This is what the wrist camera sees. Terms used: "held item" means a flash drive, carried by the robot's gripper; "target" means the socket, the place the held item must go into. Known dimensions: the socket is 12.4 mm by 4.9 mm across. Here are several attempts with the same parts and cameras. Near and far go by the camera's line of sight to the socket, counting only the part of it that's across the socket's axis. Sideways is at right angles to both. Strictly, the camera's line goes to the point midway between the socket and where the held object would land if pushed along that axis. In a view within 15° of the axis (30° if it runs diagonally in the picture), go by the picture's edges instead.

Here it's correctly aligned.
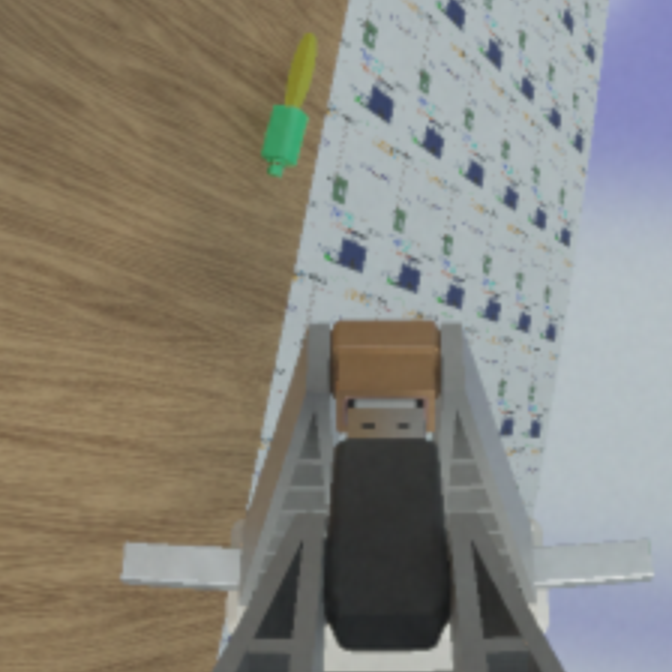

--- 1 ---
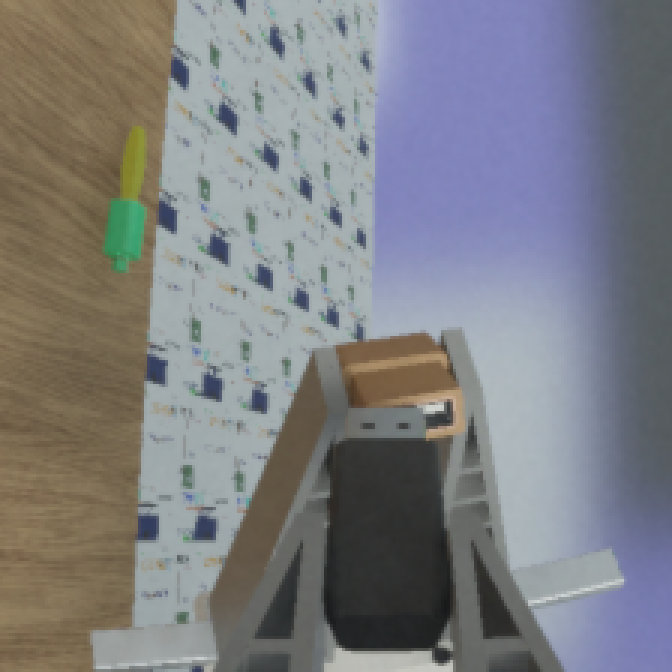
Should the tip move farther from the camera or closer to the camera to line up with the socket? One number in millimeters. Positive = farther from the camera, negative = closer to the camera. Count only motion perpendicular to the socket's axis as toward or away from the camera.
3.2

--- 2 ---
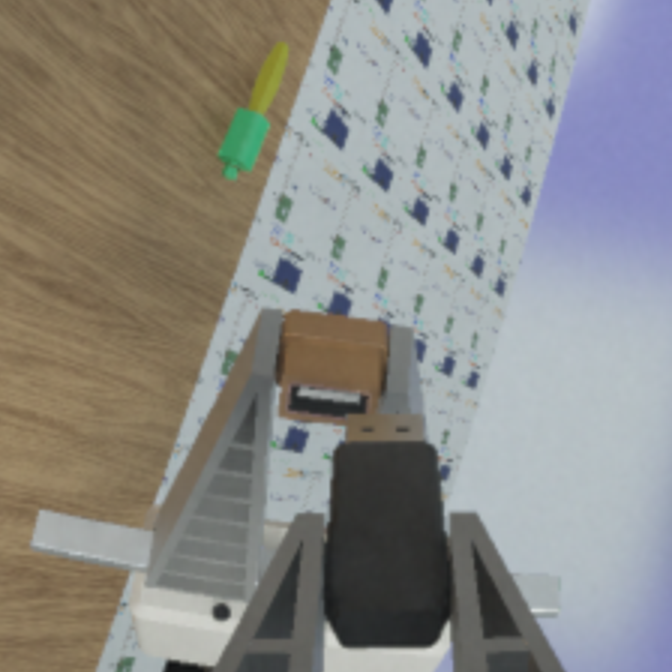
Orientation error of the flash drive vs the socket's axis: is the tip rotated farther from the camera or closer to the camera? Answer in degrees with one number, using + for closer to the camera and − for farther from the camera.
0
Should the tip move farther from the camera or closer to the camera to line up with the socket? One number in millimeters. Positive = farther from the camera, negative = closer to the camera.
-1.5

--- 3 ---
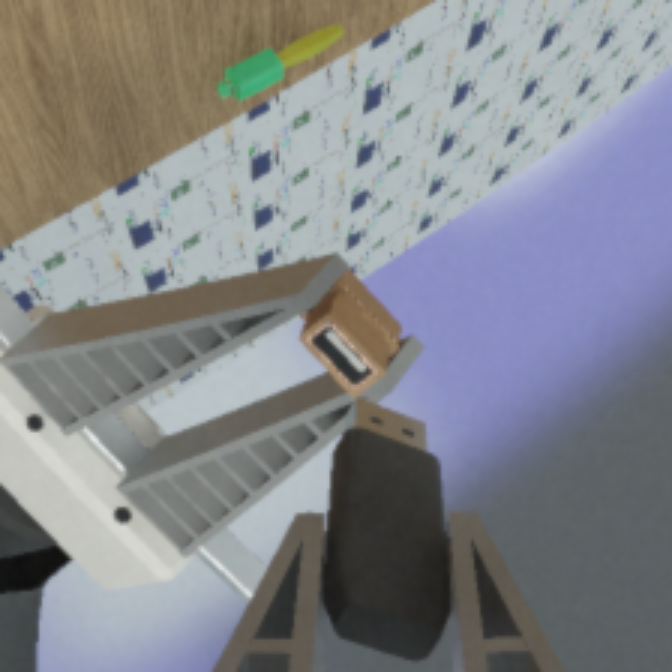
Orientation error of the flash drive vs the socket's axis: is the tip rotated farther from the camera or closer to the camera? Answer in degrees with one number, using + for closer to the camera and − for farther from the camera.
4
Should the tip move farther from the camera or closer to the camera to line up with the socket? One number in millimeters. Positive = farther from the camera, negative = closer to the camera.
3.7

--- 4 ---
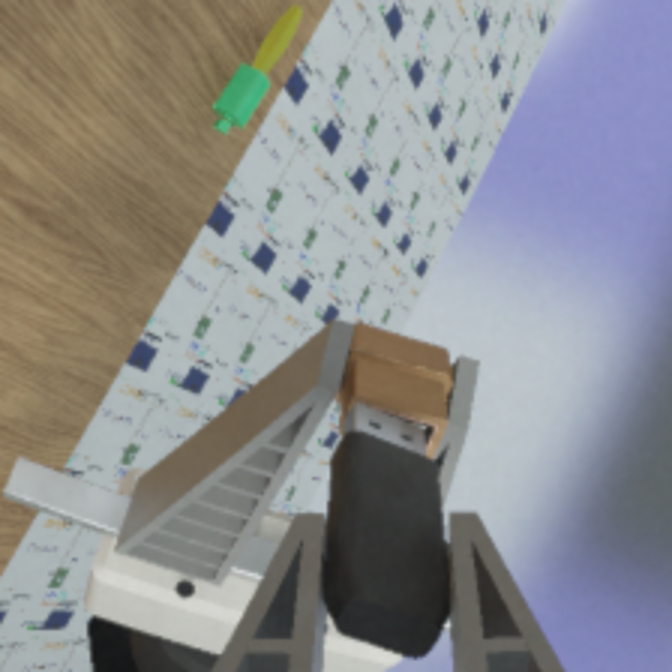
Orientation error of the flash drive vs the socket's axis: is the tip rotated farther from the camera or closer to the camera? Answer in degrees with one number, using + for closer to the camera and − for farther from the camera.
-2
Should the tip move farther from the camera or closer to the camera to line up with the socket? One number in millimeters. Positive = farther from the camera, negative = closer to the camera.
0.6

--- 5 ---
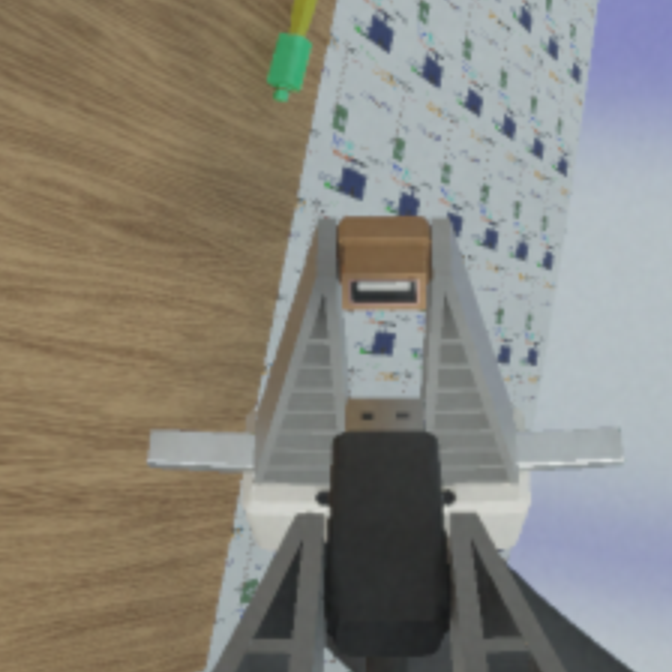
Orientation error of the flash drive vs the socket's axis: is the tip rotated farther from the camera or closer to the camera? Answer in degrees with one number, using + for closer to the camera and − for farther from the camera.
0
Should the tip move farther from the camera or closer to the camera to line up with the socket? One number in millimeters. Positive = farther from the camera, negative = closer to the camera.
0.1

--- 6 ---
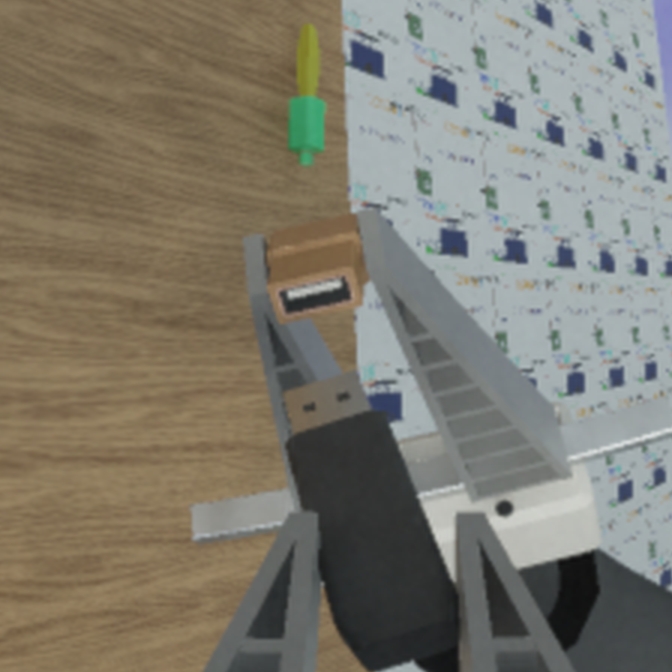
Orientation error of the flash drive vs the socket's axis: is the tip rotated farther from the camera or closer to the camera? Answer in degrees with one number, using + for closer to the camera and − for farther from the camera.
8
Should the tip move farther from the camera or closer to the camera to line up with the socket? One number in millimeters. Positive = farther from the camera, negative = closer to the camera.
-2.5
